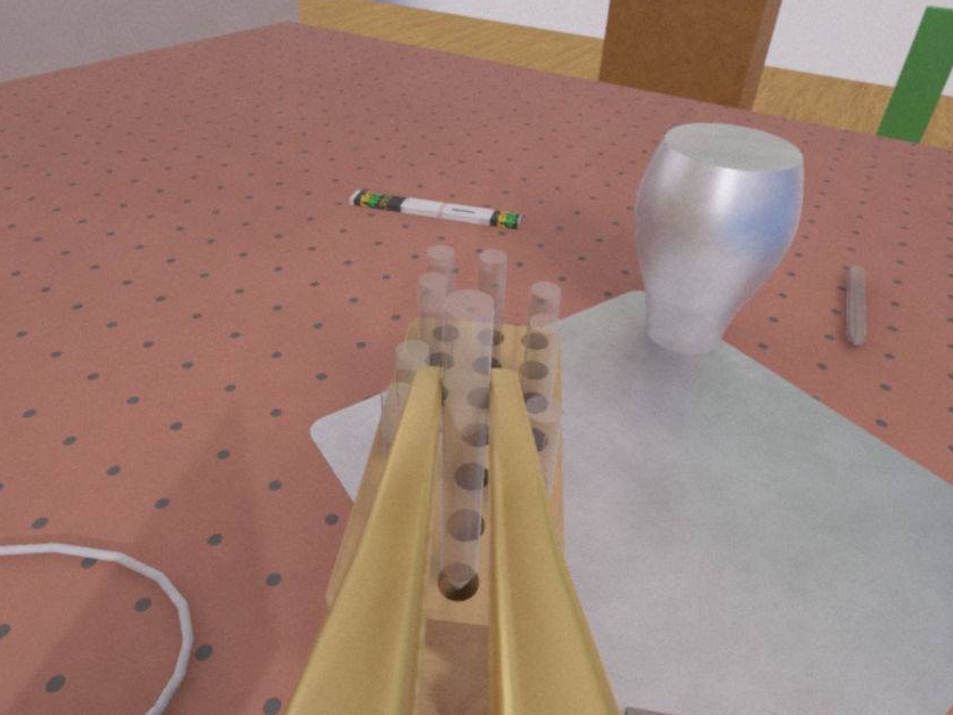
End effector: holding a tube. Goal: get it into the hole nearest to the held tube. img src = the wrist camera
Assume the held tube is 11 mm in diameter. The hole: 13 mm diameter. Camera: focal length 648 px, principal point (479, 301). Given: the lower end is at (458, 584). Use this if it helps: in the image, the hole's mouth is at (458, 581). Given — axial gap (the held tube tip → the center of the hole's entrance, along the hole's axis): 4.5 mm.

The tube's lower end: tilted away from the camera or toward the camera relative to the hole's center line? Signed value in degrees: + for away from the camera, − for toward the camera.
-0.7

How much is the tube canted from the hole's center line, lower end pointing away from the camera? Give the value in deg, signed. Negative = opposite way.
-0.7

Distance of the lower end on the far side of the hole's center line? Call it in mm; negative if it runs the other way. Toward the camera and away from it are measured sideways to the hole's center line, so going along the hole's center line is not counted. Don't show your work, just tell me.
-4

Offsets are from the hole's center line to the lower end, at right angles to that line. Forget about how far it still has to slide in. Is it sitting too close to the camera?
Yes

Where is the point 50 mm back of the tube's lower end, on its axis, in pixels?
(462, 470)

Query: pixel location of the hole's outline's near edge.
(457, 601)

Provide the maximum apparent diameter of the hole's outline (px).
42 px

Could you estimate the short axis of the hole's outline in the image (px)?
38 px

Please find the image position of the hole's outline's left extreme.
(437, 581)

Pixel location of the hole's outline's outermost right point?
(479, 582)

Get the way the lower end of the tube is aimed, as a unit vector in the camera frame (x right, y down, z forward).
[-0.04, 0.83, 0.55]

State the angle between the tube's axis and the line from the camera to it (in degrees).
32.8°

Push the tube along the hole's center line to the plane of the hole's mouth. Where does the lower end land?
(458, 593)

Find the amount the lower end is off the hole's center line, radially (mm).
4 mm
